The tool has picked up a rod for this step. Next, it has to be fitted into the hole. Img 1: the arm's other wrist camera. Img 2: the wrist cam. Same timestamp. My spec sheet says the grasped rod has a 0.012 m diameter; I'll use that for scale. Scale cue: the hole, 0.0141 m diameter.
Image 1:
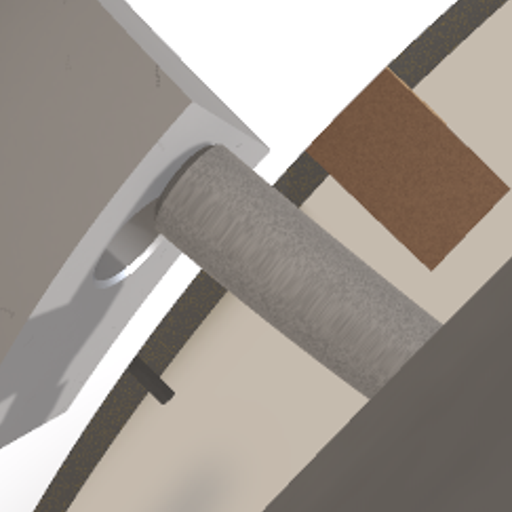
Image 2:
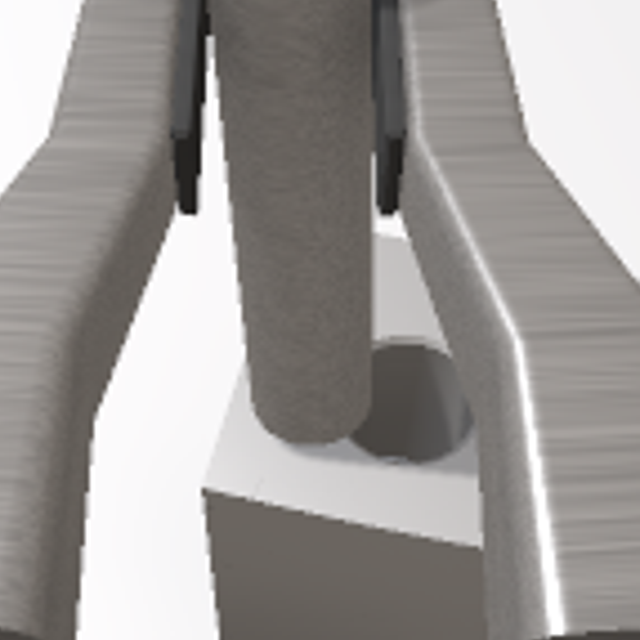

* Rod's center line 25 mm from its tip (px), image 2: (303, 242)
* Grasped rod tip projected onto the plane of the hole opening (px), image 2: (311, 404)
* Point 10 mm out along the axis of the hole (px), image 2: (417, 349)

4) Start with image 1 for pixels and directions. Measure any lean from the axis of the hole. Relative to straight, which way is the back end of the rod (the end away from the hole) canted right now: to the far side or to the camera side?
Far side

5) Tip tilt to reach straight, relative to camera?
4° away from the camera.
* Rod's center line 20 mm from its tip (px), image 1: (318, 293)
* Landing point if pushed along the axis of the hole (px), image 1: (179, 177)

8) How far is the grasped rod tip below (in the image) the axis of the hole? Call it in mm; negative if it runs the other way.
-8

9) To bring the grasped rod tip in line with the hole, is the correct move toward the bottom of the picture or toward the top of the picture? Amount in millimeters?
Down, 8 mm
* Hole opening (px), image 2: (408, 398)
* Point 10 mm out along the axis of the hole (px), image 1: (195, 298)

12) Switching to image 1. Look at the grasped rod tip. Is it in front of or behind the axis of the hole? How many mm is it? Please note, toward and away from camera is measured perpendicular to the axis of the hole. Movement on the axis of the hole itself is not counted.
In front, 5 mm
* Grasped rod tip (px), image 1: (183, 181)
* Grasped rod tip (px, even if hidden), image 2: (312, 401)
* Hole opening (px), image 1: (139, 240)
